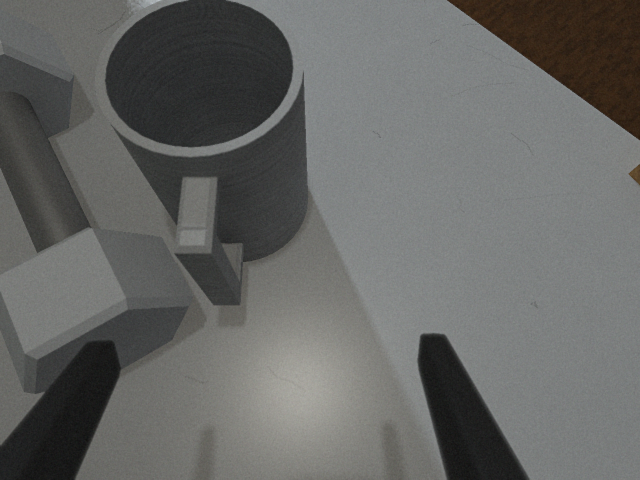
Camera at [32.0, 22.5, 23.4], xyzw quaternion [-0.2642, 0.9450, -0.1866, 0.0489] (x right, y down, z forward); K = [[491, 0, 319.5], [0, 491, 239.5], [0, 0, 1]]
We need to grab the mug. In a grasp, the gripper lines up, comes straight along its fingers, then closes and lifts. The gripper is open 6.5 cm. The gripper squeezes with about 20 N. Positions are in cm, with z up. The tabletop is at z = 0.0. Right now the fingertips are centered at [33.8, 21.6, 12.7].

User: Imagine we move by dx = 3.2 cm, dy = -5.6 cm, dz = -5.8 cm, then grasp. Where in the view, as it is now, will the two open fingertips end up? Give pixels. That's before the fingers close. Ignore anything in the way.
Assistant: [206, 206] and [380, 203]

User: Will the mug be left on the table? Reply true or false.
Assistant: true
